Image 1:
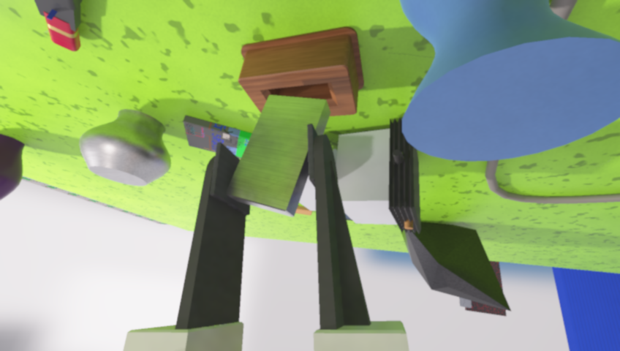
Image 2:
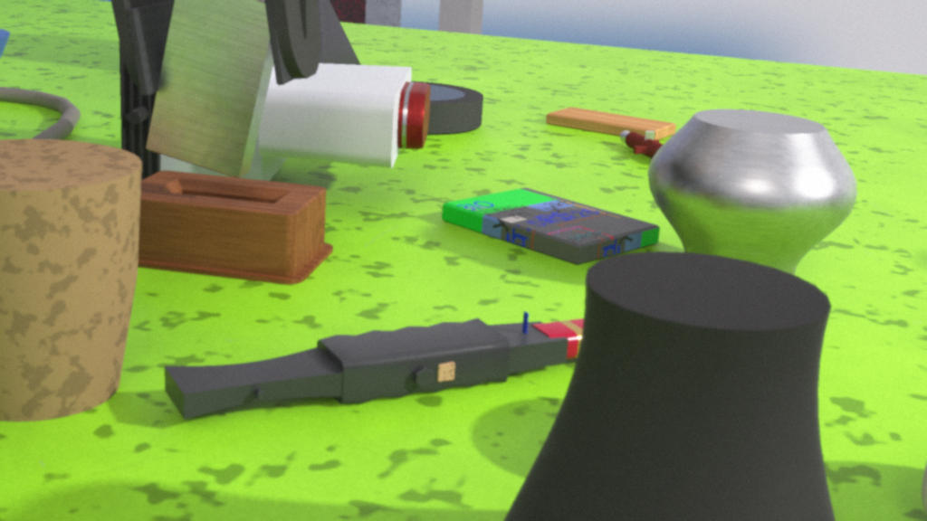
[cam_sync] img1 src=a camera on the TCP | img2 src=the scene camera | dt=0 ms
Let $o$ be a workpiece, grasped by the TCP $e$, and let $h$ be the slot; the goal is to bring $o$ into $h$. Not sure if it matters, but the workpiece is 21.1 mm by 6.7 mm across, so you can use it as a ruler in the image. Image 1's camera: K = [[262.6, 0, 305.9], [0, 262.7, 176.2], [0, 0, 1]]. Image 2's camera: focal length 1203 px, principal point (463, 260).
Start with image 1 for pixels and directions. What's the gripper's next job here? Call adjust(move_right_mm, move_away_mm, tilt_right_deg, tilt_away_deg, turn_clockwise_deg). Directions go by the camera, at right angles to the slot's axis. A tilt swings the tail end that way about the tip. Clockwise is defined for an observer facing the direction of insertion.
adjust(-0.4, 7.4, 10, -6, 0)
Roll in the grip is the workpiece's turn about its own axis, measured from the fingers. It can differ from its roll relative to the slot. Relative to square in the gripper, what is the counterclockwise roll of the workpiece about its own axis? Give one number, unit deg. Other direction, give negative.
0
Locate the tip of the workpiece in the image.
(299, 102)
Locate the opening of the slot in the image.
(299, 98)
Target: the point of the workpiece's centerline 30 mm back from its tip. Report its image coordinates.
(267, 182)
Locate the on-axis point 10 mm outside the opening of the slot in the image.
(295, 120)
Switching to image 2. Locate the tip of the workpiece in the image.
(197, 161)
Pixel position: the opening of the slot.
(224, 190)
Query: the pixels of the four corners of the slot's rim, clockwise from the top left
(166, 189), (182, 180), (280, 191), (268, 200)
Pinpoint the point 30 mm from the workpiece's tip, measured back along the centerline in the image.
(226, 25)
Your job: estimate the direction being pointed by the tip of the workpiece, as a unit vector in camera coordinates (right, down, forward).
[-0.27, 0.91, 0.31]
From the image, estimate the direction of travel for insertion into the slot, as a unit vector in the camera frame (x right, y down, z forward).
[-0.06, 0.95, 0.30]
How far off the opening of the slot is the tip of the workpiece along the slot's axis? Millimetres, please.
7.6 mm
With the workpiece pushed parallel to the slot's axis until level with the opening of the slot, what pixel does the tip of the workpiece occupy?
(198, 195)
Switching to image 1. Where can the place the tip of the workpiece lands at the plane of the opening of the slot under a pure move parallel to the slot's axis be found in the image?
(303, 85)
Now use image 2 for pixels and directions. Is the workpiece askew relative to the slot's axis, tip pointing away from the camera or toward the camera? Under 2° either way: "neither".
away
